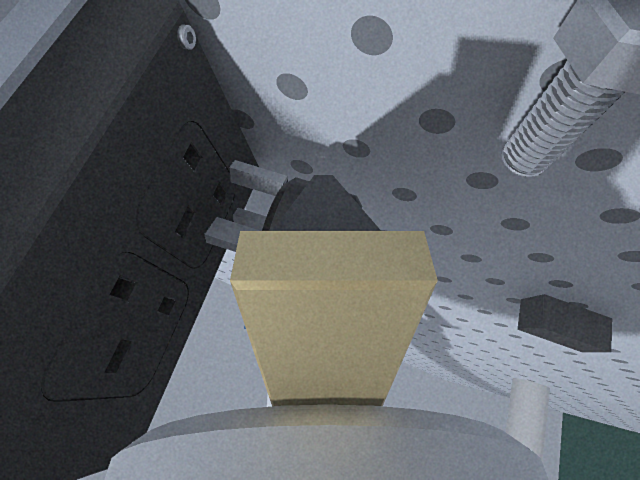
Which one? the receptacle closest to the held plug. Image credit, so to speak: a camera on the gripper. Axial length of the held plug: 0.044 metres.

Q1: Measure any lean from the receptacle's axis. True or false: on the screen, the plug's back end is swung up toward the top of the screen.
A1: False

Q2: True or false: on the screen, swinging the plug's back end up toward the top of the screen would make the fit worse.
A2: False

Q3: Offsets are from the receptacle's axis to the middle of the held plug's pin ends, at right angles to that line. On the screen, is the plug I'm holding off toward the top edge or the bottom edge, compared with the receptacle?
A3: bottom

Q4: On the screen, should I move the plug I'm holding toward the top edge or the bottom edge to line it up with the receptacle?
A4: top

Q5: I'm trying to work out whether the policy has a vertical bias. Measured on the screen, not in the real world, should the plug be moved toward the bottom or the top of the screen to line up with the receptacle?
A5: Top

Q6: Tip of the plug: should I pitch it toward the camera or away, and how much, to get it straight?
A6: Away, 8.4°

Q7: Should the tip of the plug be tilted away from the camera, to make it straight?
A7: Yes

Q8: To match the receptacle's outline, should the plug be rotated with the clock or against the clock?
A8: against

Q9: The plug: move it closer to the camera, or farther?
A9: Closer

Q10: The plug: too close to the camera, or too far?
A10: Too far

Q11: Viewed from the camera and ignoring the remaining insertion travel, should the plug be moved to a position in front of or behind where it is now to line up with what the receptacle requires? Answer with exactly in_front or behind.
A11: in_front
